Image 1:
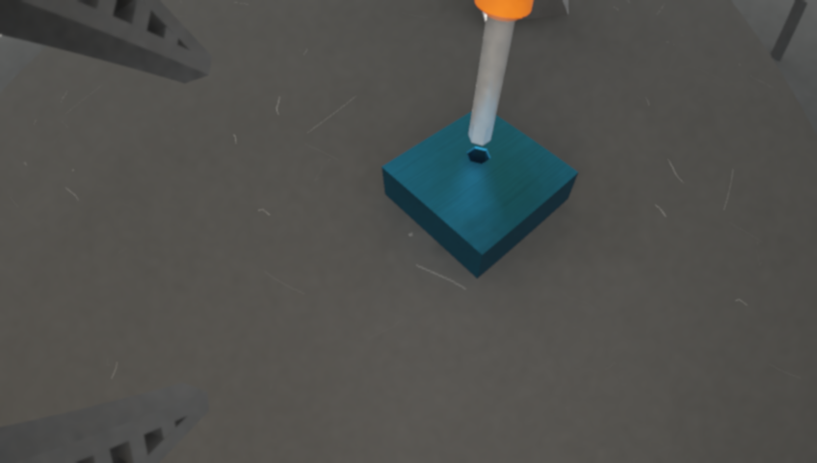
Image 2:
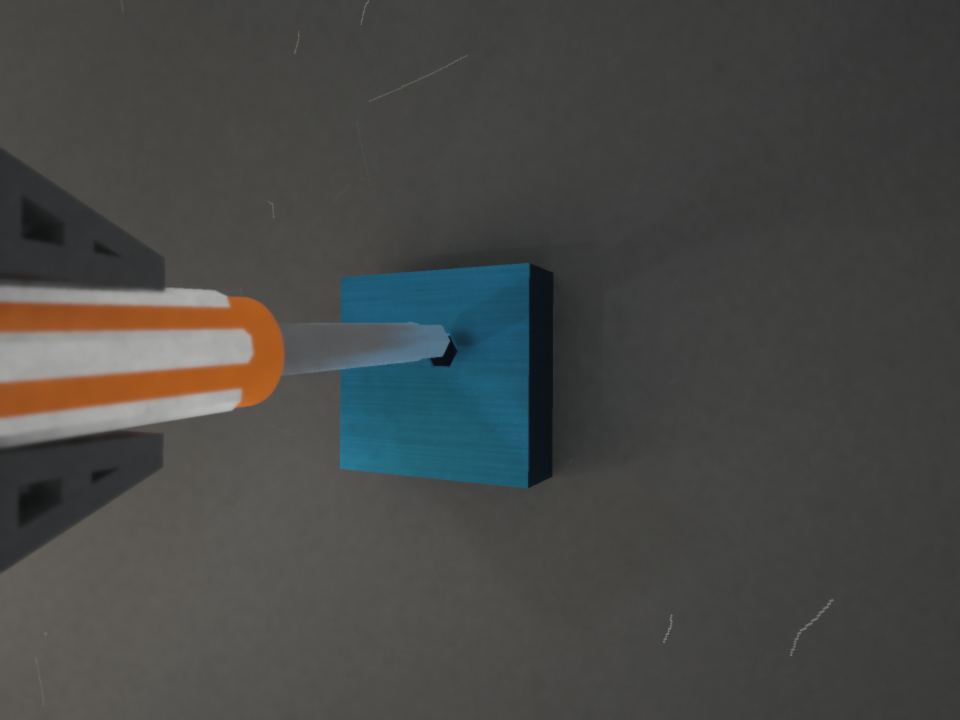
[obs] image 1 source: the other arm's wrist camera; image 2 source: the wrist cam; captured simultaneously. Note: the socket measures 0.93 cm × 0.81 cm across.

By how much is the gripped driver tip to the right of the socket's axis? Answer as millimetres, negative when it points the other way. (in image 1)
-0.5
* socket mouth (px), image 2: (440, 350)
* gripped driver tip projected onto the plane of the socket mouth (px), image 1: (477, 149)
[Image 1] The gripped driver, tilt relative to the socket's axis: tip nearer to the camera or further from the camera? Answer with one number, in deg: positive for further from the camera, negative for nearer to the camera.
2
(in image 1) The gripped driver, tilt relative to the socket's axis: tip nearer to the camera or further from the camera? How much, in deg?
further, 2°
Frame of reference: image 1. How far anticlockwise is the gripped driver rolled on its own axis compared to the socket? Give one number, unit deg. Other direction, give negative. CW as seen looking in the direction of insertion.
0
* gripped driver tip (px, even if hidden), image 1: (479, 138)
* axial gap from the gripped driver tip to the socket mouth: 6.4 mm
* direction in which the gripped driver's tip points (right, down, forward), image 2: [0.45, -0.06, 0.89]
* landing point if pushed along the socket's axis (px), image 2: (448, 341)
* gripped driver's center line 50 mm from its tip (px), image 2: (290, 349)
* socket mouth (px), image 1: (478, 155)
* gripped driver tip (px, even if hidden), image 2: (435, 340)
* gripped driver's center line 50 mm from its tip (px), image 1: (498, 31)
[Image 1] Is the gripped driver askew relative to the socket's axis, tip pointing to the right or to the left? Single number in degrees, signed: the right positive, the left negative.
-3
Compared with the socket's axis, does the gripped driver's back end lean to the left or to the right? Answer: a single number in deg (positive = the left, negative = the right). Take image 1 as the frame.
-3
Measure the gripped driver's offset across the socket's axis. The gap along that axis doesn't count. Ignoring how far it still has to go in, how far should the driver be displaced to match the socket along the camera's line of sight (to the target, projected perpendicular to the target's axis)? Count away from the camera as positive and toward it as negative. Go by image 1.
-3.2 mm
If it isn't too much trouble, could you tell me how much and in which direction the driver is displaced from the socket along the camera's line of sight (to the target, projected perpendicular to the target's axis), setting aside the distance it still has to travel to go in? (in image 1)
3.2 mm away from the camera
